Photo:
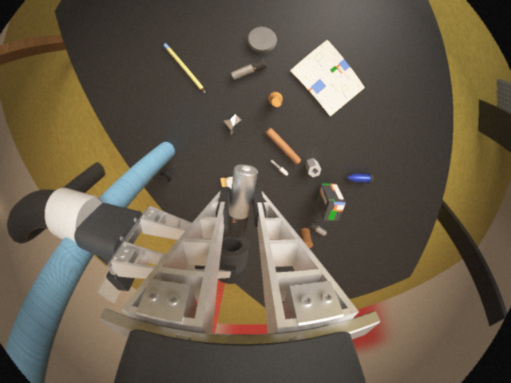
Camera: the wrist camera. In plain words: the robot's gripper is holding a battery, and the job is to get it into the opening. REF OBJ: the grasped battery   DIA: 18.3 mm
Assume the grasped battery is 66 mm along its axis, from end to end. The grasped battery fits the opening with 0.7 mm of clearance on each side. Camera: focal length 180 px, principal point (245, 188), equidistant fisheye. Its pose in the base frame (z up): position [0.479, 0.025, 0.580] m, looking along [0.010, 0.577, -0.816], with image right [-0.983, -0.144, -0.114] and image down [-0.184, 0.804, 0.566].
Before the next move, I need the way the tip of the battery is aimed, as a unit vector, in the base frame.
[0.00, 1.00, 0.10]
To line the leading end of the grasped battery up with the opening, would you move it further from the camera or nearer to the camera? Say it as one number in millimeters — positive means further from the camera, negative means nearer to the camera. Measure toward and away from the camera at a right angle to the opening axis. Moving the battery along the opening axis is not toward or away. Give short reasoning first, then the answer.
Tip at (235, 231), opening at (231, 243)
Gap along the axis ≈ 17.4 mm
Pushed straight in, it lands at (234, 244)
Its miss has a component of 1.0 px nearer to the camera
Scale that way ≈ 0.68 px/mm
Offset = 1.0 / 0.68 = 1.5 mm
Answer: +1.5
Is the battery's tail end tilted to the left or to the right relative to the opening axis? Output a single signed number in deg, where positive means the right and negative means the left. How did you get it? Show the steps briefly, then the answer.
Tip at (235, 231)
50 mm back along its center line: (243, 186)
If it were straight, that would be at (238, 184)
The difference has a component of 4.9 px to the right
At about 1.25 px/mm, that's 4.9 / 1.25 = 3.9 mm
Its tail end leans asin(3.9 / 50) = 4° that way, so its tip points to the left
Answer: +4
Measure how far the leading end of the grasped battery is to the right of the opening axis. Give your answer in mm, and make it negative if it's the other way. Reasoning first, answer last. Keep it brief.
Tip at (235, 231), opening at (231, 243)
Gap along the axis ≈ 17.4 mm
Pushed straight in, it lands at (234, 244)
Its miss has a component of 3.4 px to the right
Scale that way ≈ 0.99 px/mm
Offset = 3.4 / 0.99 = 3.4 mm
Answer: +3.4
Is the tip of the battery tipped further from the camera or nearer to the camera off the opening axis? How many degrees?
Further, 4°
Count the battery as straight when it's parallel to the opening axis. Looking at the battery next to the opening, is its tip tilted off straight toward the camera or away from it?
Its tip is tilted off away from the camera.
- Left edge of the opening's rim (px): (221, 243)
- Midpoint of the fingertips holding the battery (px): (241, 193)
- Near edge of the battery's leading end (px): (235, 238)
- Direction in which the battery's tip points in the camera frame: [-0.15, 0.85, 0.50]
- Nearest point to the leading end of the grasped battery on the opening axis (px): (231, 230)
